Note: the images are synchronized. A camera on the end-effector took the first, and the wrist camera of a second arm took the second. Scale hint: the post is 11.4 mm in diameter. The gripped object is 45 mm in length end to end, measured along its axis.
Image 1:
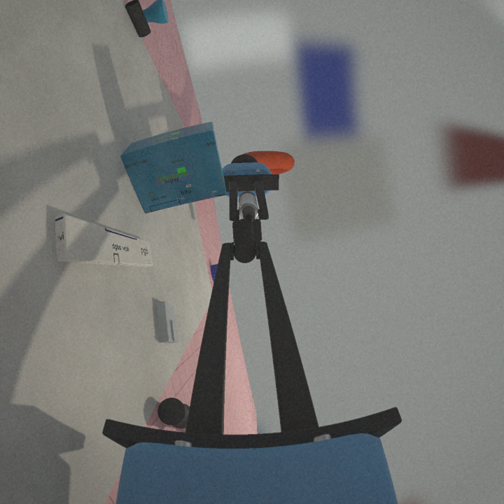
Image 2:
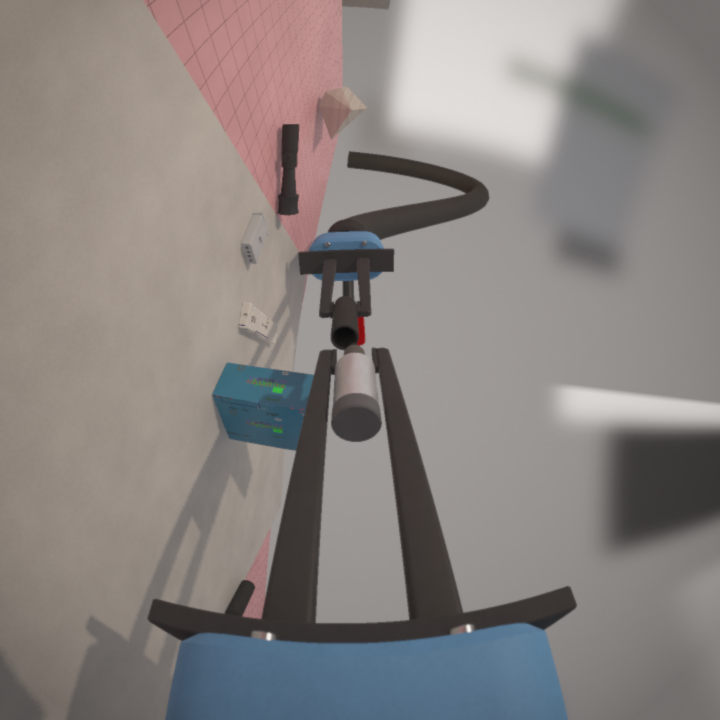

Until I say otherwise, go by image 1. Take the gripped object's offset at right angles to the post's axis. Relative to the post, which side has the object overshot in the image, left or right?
Left
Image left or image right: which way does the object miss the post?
Image left
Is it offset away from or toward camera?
Away
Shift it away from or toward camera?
Toward
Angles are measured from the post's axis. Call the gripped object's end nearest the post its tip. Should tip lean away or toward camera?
toward
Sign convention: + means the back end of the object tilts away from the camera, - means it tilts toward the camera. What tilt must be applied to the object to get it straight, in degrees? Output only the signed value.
+2
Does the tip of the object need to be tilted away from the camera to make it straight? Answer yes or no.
no
